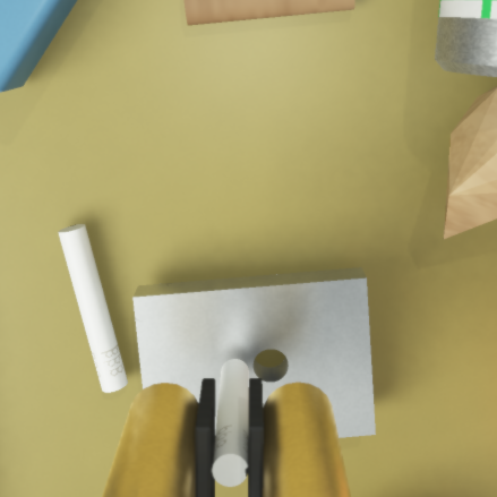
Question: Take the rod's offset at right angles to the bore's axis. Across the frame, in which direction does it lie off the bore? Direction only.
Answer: left

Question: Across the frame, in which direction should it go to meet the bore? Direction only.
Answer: right

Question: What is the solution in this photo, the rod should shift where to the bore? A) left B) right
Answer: B
